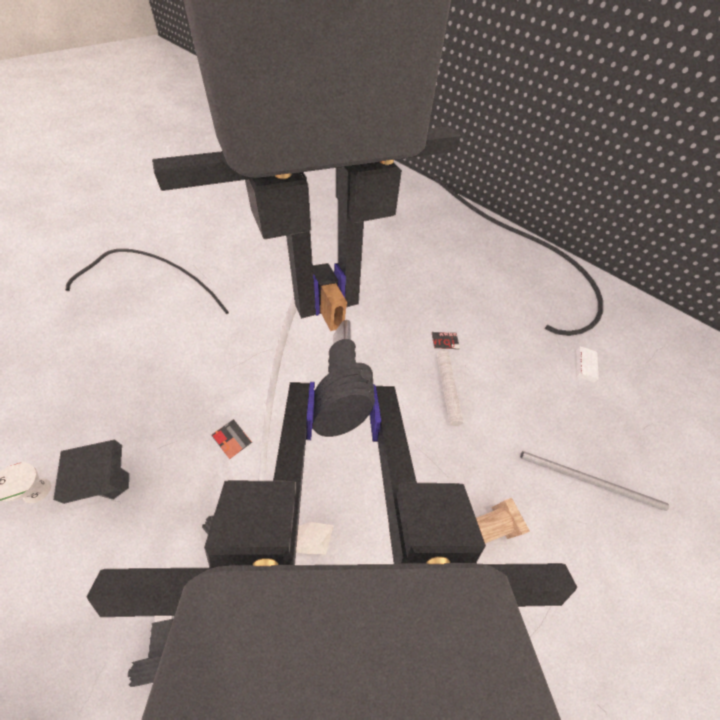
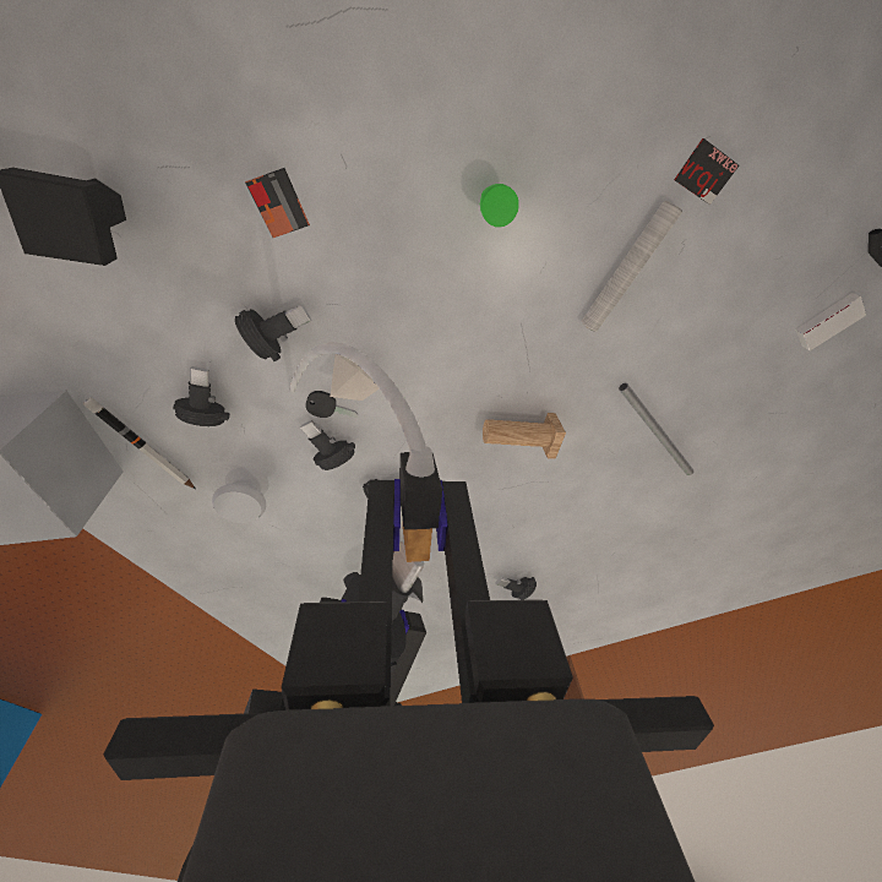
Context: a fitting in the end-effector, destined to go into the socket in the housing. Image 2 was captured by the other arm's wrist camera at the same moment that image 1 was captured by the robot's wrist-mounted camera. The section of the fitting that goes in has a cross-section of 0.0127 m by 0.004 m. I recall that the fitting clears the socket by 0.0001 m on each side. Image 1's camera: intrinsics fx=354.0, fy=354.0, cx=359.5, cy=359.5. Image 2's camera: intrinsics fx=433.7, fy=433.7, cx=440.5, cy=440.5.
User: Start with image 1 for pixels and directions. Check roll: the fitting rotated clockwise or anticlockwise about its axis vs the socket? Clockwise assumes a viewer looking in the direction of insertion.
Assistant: Clockwise
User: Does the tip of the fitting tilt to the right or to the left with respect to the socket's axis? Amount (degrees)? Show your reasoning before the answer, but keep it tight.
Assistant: Tip at (342, 328)
30 mm back along its center line: (341, 383)
If it were straight, that would be at (369, 379)
The difference has a component of 26.1 px to the left
At about 2.56 px/mm, that's 26.1 / 2.56 = 10.2 mm
Its rear end leans asin(10.2 / 30) = 20° that way, so its tip points to the right
Final answer: Right, 20°
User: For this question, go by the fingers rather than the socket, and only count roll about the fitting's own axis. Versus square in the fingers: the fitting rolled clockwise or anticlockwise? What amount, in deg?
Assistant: Clockwise, 23°
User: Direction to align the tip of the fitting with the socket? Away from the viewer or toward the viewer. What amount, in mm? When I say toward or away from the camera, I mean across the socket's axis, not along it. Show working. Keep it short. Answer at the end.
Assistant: Image 1: tip at (342, 328), socket at (338, 317)
Image 2: tip at (413, 551), socket at (415, 543)
Let g be the gap along the axis, d the offset away from image 1's camera, and s the offset to the right in image 1
s ≈ -1.0 mm
In image 1 it looks 5.2 mm out along the axis: 0.73 g + 0.68 d = 5.2
In image 2 it looks 2.9 mm out along the axis: 0.72 g - 0.67 d + 0.19 s = 2.9
Solving: g = 5.7 mm, d = 1.5 mm
Final answer: Toward, 1.5 mm
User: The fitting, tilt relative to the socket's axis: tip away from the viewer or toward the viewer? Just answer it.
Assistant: Away
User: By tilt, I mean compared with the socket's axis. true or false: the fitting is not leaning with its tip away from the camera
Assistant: false
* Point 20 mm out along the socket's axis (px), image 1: (355, 348)
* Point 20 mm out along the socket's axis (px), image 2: (412, 586)
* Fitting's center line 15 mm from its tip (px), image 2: (395, 581)
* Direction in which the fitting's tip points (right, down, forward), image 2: [0.43, -0.79, -0.43]
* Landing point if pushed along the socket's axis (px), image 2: (414, 539)
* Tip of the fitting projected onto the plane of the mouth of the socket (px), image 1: (337, 320)
